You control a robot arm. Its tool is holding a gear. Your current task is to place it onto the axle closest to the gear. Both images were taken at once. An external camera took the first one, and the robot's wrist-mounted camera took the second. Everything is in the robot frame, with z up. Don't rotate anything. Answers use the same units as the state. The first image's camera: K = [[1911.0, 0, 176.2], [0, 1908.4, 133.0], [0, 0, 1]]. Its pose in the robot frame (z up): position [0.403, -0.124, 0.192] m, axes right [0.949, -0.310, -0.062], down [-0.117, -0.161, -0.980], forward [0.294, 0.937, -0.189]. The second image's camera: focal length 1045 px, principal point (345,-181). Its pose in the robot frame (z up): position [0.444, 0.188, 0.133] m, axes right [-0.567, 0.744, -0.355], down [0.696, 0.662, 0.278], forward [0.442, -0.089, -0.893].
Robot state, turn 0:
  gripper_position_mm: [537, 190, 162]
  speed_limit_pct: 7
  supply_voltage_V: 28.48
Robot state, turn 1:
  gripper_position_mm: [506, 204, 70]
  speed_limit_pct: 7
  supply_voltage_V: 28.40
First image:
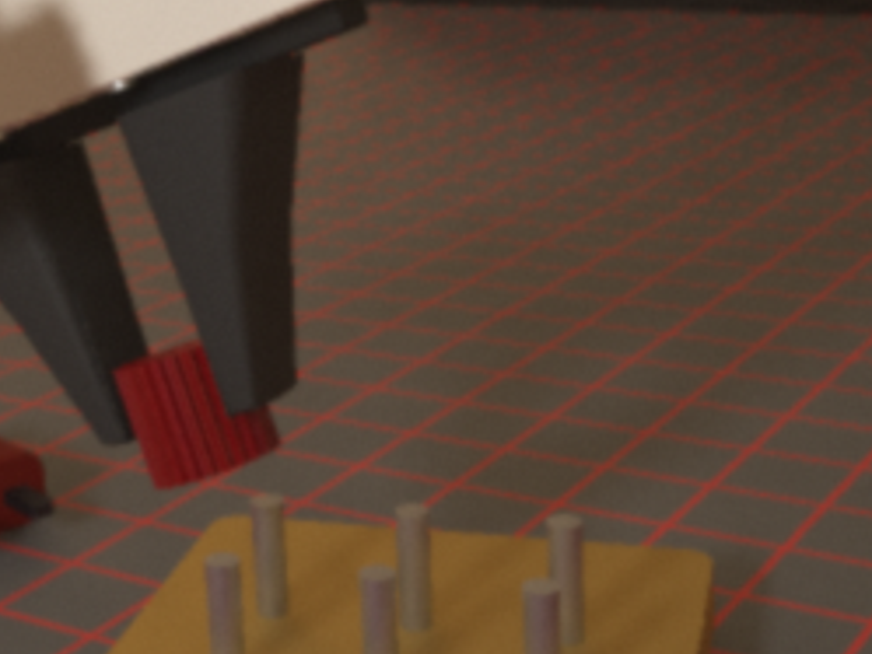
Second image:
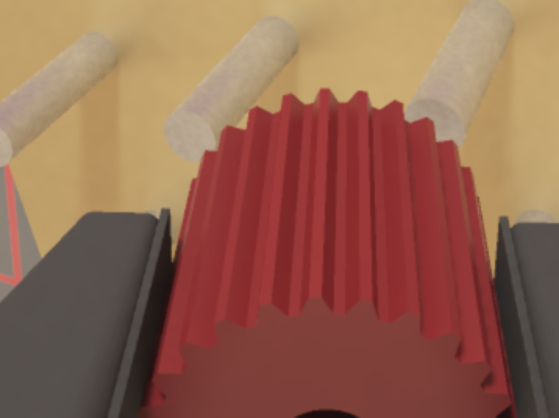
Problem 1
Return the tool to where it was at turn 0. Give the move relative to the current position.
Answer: [31, -14, 92]
